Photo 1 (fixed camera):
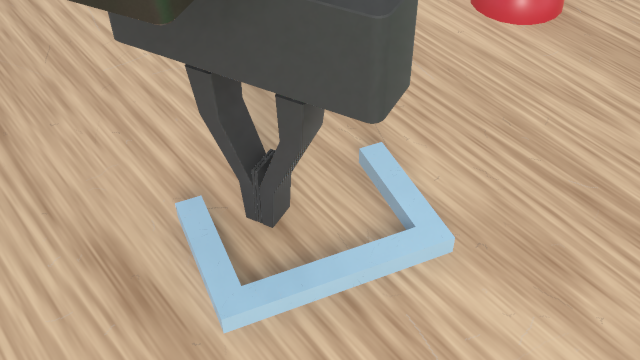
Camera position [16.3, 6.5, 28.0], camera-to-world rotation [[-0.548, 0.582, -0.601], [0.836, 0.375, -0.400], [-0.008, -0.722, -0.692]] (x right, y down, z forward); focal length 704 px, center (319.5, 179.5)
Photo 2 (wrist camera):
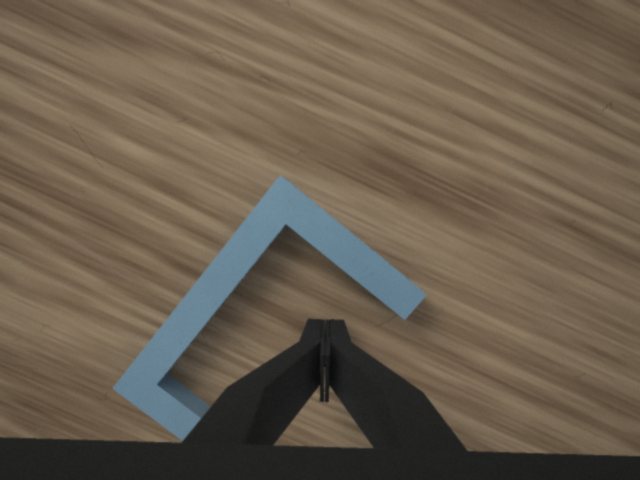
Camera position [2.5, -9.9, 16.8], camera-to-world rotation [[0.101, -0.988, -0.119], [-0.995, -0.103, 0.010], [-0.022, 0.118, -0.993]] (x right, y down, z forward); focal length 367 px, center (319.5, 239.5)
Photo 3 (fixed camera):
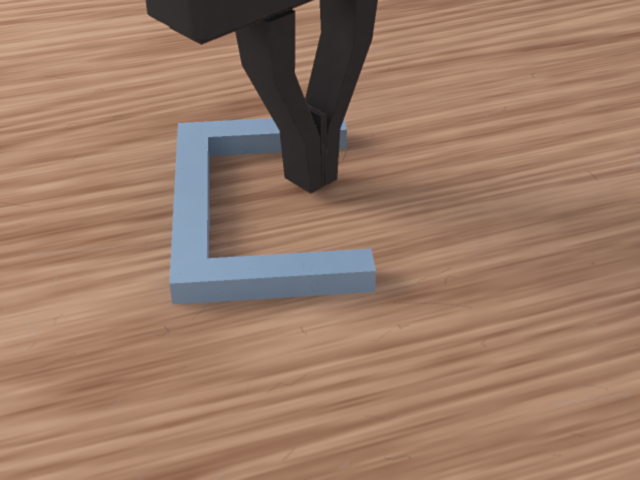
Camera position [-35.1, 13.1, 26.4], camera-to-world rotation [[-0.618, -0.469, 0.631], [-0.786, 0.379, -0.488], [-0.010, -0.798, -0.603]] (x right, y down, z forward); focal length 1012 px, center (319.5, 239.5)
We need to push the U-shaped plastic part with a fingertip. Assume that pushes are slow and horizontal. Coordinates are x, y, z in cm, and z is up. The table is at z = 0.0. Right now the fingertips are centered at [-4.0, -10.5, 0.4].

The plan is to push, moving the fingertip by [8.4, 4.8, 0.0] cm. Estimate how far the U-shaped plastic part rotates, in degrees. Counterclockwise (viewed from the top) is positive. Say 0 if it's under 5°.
30

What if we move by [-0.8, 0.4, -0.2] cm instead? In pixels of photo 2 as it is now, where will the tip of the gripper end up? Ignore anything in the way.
[315, 351]

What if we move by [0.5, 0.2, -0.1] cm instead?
[322, 326]

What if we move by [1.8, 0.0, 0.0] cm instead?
[329, 300]
